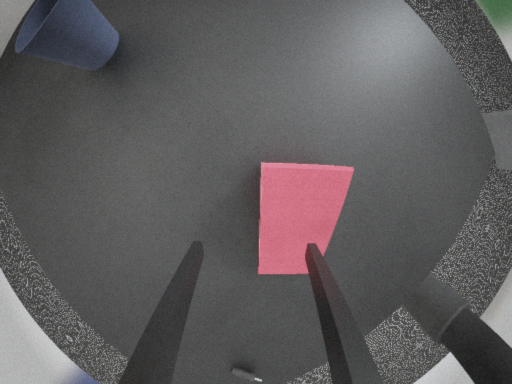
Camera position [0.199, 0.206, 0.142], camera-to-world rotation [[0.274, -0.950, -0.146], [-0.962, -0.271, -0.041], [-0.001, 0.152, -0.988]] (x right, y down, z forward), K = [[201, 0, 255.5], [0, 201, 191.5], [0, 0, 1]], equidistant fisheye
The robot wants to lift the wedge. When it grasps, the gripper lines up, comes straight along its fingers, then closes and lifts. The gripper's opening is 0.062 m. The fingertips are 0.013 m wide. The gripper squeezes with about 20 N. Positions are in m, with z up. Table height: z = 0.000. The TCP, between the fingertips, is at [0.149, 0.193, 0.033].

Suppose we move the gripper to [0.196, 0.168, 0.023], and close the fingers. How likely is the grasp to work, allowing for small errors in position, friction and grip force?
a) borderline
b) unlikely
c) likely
a

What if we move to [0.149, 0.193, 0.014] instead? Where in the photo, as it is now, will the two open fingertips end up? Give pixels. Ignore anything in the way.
[209, 236] and [299, 237]
